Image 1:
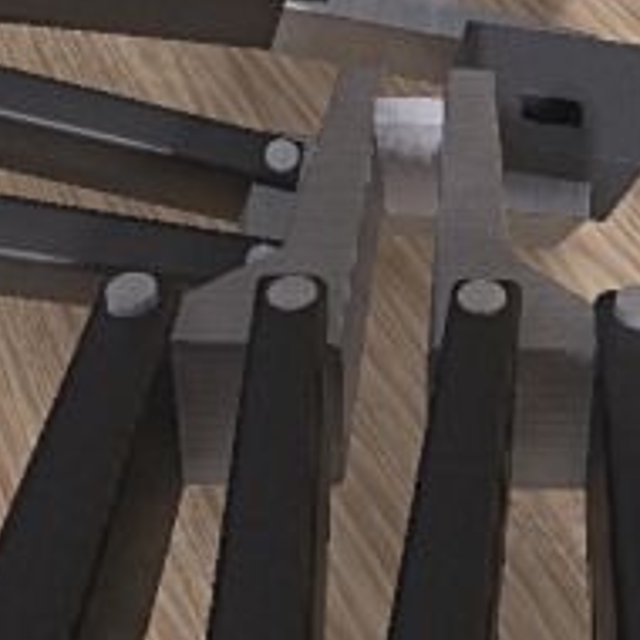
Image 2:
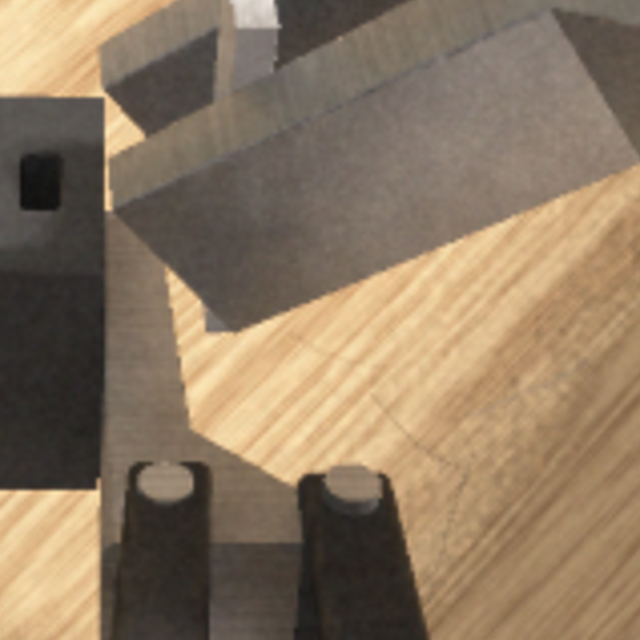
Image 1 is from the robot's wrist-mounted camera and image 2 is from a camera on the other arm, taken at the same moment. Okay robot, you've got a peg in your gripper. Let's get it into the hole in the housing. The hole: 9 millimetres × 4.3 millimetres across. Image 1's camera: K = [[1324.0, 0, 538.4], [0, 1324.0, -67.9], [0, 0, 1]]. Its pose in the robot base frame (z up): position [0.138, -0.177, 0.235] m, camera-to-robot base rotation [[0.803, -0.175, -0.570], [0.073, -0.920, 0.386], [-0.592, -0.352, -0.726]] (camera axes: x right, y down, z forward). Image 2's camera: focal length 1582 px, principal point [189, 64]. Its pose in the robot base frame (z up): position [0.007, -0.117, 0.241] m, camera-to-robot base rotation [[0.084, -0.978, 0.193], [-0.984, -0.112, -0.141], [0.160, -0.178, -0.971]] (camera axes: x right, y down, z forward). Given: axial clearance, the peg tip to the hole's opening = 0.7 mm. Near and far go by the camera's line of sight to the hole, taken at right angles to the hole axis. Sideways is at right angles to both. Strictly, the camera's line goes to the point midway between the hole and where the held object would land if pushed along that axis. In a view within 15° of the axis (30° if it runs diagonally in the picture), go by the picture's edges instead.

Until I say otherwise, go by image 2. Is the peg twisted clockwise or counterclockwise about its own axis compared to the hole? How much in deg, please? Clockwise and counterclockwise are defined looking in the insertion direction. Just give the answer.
3 degrees counterclockwise

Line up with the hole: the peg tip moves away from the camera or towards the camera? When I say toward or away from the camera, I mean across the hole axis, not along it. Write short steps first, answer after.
Image 2: tip at [218, 298], hole at [39, 179]
Image 1: tip at [417, 203], hole at [552, 109]
Let g be the gap along the axis, d the offset away from image 2's camera, and s the offset to the right in image 2
s ≈ 17.1 mm
In image 2 it looks -10.7 mm out along the axis: 0.8 g + 0.6 d - 0.04 s = -10.7
In image 1 it looks -10.5 mm across the axis (right is positive): 0.94 d + 0.35 s = -10.5
Solving: g = 0.6 mm, d = -17.5 mm
=> Away

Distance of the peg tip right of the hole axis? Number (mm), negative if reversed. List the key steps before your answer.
Tip at [218, 298], hole at [39, 179]
Gap along the axis ≈ 0.7 mm
Pushed straight in, it lands at [218, 304]
Its miss has a component of 182.3 px right
Scale that way ≈ 10.64 px/mm
Offset = 182.3 / 10.64 = 17.1 mm
=> 17.1

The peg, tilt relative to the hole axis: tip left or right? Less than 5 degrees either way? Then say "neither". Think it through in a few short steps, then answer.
Tip at [218, 298]
30 mm back along its center line: [246, 38]
If it were straight, that would be at [240, 8]
The difference has a component of 4.2 px right
At about 12.78 px/mm, that's 4.2 / 12.78 = 0.3 mm
Its back end leans asin(0.3 / 30) = 1° that way, so its tip points left
=> neither

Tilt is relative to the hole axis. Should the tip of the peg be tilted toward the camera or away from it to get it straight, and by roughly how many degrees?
Toward the camera, 8°

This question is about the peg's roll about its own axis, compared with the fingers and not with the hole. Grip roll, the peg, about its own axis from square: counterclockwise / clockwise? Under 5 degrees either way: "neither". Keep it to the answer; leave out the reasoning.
neither
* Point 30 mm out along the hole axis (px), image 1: [597, 23]
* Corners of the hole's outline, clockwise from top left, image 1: [523, 92], [583, 100], [581, 127], [521, 119]
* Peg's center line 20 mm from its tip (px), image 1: [412, 153]
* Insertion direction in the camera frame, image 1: [-0.18, 0.48, 0.86]
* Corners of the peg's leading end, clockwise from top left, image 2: [197, 266], [231, 265], [241, 332], [205, 333]
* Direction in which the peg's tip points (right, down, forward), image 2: [-0.06, 0.76, 0.65]
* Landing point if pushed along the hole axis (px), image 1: [416, 204]
